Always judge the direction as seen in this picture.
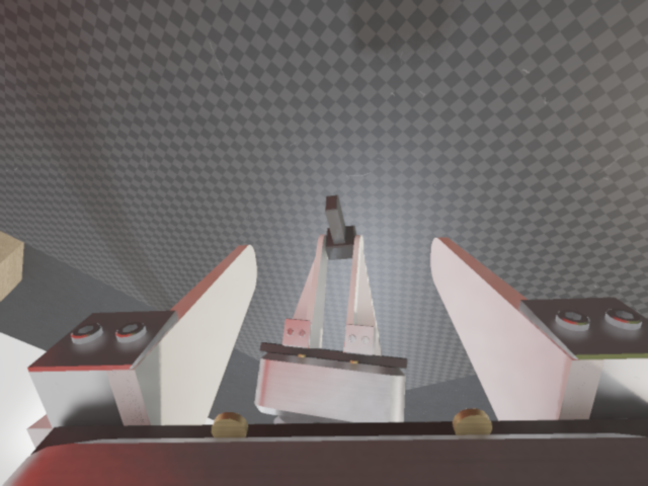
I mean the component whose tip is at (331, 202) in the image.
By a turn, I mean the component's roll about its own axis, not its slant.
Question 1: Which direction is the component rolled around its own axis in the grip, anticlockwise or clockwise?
anticlockwise
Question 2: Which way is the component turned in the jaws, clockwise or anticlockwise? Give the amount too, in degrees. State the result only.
8 deg anticlockwise
